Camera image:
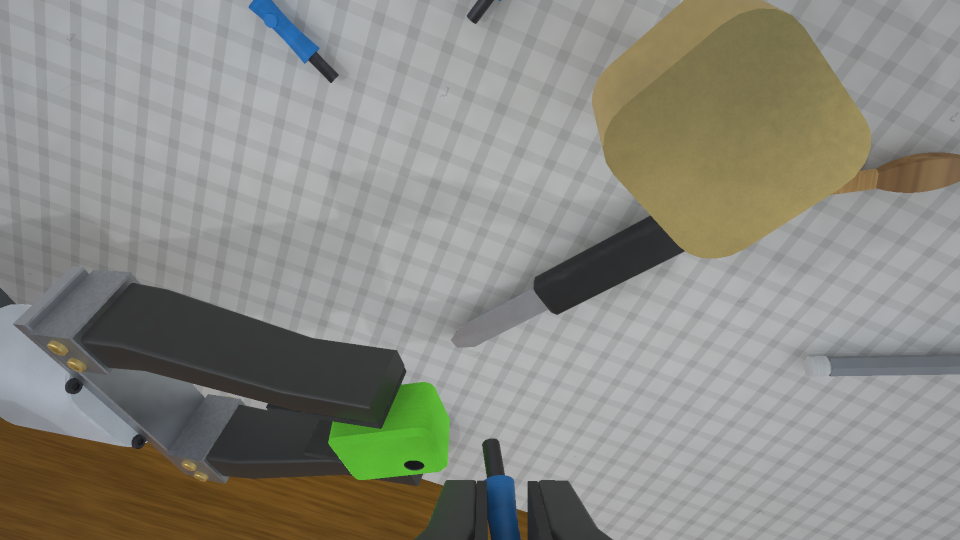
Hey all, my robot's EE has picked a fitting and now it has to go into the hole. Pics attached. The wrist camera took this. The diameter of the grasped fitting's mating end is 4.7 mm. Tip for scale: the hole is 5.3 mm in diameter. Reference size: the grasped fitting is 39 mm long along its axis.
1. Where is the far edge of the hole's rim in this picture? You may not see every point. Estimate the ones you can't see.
(414, 470)

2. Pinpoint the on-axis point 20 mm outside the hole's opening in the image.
(407, 538)

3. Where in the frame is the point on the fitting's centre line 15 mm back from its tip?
(499, 496)

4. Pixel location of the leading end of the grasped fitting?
(490, 443)

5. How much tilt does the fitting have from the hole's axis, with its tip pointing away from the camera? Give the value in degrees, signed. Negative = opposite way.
3

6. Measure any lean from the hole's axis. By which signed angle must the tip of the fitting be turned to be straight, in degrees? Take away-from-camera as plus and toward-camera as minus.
-3°

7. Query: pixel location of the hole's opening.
(414, 465)

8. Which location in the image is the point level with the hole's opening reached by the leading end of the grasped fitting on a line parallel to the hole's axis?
(490, 441)

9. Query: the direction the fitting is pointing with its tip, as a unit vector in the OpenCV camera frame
[-0.12, -0.65, 0.75]

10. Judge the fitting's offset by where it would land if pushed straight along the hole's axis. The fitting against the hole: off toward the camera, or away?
toward the camera

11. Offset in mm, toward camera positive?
14 mm
